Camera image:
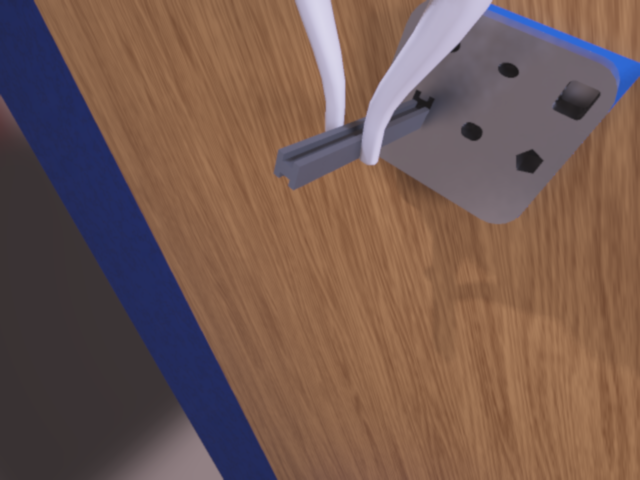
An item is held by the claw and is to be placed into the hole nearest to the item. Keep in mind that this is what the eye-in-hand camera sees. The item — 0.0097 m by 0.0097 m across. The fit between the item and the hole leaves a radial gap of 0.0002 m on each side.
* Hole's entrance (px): (420, 104)
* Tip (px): (416, 113)
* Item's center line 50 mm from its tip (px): (353, 141)
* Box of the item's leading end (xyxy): [404, 100, 429, 127]
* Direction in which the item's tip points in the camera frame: [0.66, -0.43, 0.62]
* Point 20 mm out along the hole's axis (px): (401, 112)
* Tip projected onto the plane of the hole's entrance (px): (417, 113)
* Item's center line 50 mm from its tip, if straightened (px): (360, 140)
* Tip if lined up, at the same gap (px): (420, 104)
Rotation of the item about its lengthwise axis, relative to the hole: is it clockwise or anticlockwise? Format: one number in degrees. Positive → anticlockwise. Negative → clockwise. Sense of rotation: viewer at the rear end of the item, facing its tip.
-3
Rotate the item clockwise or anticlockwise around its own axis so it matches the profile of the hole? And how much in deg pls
Anticlockwise, 3°
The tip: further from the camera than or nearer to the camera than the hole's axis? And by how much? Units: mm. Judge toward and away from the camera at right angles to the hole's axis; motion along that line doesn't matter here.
Further, 3 mm
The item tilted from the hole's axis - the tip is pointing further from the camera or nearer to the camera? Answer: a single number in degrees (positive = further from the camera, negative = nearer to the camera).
-4
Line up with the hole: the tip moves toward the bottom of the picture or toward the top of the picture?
Up
